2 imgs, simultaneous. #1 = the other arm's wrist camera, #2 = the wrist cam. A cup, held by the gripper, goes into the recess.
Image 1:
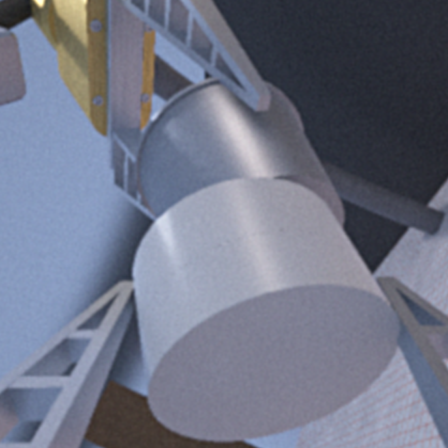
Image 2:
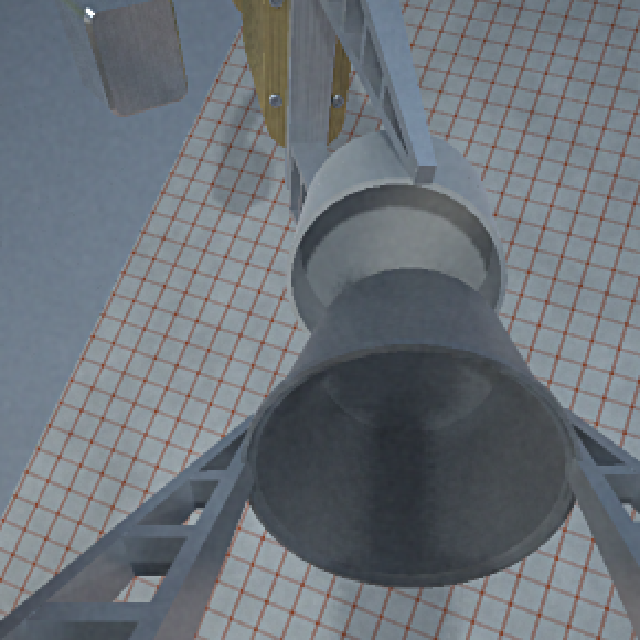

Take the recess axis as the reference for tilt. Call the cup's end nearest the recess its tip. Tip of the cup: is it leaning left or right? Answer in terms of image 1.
Right.
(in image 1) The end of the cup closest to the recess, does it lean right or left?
It leans right.
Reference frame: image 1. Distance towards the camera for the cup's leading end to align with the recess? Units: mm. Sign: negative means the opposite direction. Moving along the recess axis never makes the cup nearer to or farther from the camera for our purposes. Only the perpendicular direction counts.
8.7
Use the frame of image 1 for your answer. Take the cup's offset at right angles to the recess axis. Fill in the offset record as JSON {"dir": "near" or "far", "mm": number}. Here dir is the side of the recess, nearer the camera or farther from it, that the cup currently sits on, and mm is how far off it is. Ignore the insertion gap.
{"dir": "far", "mm": 8.7}
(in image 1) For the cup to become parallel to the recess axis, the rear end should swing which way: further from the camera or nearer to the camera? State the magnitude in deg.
3° further
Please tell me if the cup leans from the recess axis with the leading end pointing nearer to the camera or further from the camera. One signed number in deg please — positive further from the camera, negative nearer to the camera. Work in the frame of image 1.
3
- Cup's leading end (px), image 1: [269, 246]
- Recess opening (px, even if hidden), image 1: [239, 267]
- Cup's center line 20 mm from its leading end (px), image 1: [246, 206]
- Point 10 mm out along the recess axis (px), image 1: [230, 244]
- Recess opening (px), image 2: [395, 290]
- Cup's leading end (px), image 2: [408, 359]
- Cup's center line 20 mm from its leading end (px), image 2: [408, 406]
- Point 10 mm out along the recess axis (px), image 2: [395, 311]
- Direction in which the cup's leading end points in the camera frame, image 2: [0.05, -0.62, 0.78]
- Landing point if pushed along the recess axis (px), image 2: [407, 332]
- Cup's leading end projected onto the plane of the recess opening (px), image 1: [281, 273]
